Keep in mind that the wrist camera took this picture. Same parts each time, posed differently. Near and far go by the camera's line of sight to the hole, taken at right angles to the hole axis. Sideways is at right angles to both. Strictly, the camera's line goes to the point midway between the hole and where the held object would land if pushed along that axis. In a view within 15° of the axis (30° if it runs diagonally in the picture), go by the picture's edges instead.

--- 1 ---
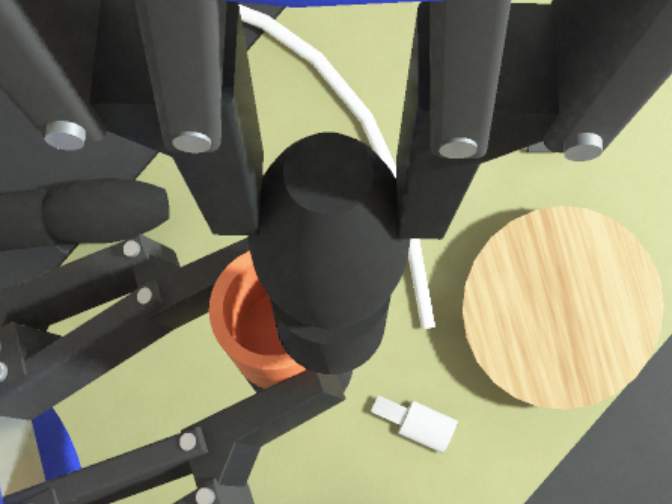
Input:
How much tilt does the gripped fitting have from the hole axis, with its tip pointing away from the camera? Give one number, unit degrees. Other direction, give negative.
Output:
2
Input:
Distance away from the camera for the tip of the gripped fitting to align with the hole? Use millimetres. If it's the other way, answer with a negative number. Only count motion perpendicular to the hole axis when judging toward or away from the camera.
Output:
13.8
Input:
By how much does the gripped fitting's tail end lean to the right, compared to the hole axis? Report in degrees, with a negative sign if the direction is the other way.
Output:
4
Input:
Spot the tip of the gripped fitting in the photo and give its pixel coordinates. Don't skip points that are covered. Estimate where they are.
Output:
[330, 322]
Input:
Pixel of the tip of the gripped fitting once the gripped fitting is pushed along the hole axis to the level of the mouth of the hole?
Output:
[335, 338]

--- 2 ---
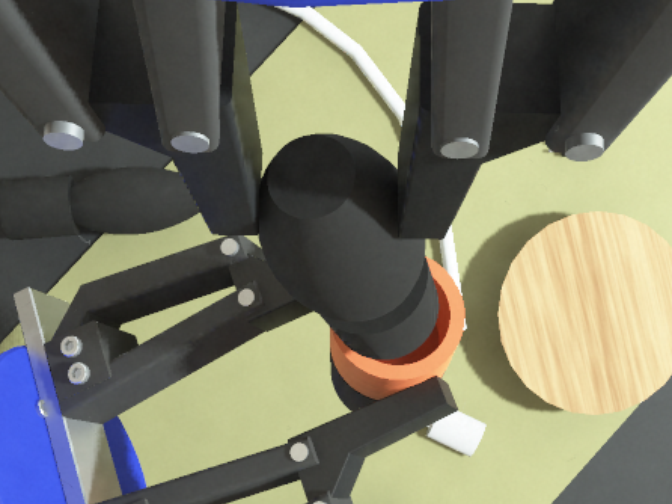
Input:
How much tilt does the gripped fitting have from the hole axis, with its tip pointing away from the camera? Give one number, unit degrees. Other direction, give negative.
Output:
5
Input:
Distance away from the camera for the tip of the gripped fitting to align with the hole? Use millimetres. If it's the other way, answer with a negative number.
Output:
1.4
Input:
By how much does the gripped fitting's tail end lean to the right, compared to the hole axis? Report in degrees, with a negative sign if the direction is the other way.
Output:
-10
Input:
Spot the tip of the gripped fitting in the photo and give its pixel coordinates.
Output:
[385, 307]
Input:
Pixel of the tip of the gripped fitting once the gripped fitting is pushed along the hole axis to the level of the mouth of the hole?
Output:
[383, 316]

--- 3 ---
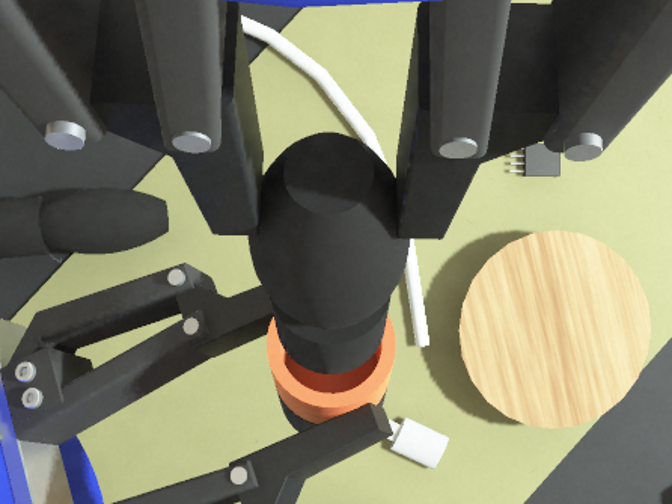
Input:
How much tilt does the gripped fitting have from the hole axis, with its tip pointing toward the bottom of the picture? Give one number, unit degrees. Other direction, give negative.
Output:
0
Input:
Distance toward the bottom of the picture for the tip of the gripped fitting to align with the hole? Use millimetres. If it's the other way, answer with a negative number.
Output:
0.0
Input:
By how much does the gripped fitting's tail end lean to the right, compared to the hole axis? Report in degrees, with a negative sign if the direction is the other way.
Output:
0
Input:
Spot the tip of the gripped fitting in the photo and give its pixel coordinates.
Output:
[330, 322]
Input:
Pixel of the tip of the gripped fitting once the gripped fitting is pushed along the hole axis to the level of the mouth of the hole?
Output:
[331, 343]

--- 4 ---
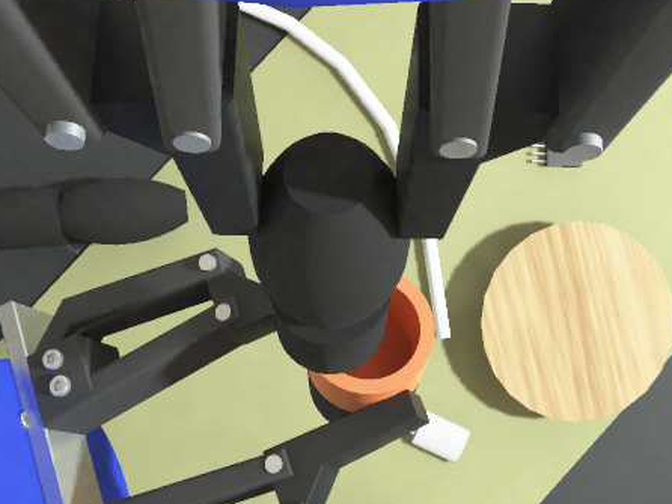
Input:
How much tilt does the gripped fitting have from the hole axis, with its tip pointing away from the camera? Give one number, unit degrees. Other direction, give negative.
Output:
0
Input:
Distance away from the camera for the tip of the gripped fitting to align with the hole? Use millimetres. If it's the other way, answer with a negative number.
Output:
2.6
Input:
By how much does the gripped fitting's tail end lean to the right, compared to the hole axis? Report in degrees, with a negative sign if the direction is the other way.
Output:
0
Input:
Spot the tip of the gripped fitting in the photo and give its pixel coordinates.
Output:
[330, 322]
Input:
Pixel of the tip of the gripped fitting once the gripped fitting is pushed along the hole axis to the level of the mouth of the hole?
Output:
[331, 337]

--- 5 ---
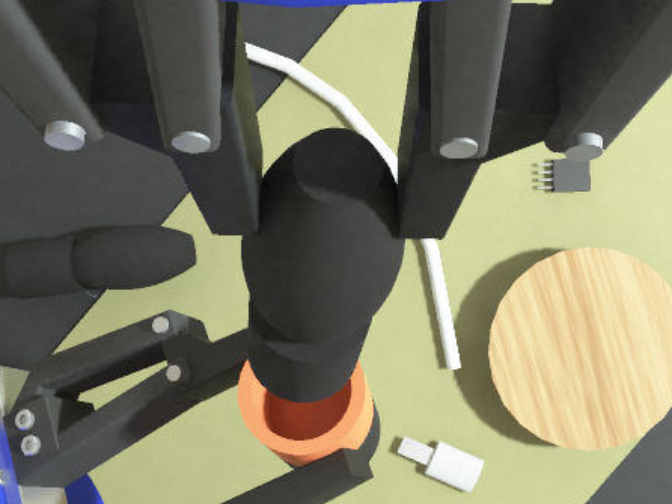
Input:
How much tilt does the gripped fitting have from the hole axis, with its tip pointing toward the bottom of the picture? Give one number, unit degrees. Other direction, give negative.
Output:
6
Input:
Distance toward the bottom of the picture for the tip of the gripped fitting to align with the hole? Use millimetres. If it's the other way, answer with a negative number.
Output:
3.8
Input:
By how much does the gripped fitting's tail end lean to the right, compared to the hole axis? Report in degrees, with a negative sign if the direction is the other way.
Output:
12
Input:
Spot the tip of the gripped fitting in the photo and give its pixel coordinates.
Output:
[302, 351]
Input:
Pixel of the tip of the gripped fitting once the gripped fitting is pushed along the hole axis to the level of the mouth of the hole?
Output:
[316, 375]

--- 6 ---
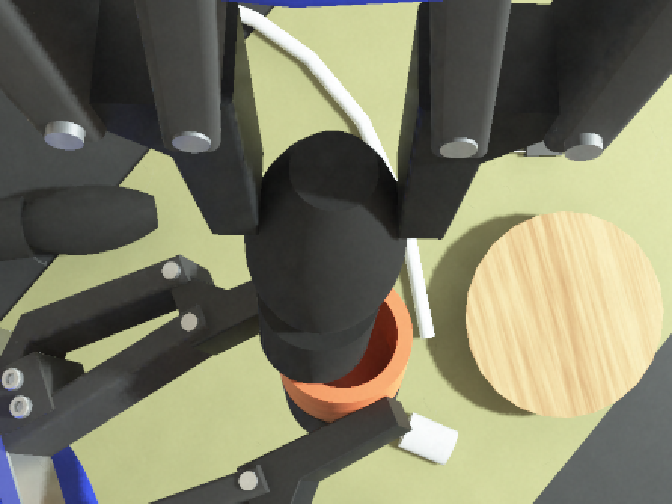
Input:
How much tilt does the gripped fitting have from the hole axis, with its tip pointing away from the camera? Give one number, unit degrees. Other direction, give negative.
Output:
-2
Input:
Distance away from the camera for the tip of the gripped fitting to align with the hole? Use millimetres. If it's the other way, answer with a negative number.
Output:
-0.3
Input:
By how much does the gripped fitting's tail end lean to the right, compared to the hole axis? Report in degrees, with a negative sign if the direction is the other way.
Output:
3
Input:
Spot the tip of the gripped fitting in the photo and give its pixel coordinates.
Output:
[314, 332]
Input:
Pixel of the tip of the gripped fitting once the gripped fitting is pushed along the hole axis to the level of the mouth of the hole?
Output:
[314, 333]

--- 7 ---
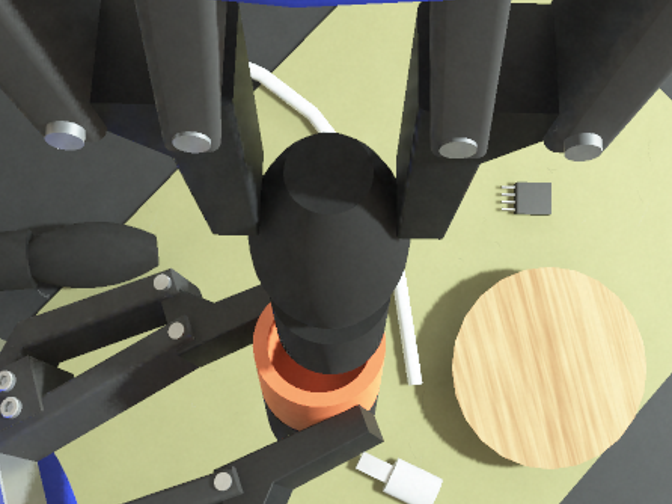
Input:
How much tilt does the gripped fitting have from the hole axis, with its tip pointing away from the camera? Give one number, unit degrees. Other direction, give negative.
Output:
5
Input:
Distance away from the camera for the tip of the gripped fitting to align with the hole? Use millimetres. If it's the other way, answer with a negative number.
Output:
-0.2
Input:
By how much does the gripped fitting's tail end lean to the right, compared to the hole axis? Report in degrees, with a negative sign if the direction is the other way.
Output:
0
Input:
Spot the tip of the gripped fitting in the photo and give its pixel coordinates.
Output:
[330, 322]
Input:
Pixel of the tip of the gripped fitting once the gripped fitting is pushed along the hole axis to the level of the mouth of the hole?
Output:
[330, 341]
